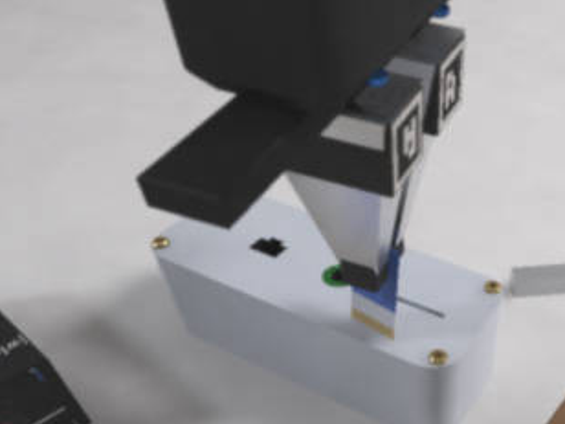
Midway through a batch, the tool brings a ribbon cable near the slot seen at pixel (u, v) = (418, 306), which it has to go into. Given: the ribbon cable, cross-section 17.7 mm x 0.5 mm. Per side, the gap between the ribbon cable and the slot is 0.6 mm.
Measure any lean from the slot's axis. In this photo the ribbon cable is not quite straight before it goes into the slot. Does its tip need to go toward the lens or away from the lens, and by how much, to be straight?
Away from the lens, 6°
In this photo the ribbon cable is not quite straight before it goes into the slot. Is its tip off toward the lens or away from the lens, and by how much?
Toward the lens, 6°
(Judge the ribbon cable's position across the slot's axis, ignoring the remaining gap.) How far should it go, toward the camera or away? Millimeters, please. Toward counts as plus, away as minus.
-10.4 mm
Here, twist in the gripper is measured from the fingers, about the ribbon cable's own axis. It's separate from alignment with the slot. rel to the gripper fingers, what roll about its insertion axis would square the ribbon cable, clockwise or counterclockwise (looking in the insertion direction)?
counterclockwise
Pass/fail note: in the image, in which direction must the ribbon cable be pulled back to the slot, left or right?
Right
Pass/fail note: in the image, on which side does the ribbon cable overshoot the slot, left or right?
Left
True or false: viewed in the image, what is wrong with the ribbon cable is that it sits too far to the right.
False
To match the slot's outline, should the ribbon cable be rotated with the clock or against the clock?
against
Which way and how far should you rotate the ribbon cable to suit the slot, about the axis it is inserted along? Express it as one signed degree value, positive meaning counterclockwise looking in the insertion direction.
+8°
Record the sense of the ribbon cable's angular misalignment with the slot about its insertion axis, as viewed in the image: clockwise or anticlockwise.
clockwise
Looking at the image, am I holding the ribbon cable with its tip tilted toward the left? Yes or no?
Yes
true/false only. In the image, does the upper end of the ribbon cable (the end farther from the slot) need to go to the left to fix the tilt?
true
